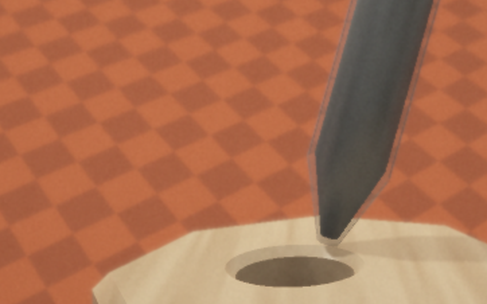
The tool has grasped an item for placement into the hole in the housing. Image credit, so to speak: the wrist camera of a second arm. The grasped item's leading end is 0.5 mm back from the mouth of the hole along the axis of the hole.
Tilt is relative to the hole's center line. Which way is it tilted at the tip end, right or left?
left
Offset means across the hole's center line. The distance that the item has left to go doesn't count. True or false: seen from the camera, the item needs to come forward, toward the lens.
True
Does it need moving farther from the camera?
No.
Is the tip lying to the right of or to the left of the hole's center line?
Right
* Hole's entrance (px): (294, 264)
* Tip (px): (327, 242)
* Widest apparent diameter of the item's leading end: 22 px
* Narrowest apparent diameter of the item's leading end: 6 px
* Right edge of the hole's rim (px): (354, 262)
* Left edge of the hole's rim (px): (235, 265)
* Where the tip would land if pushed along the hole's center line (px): (327, 246)
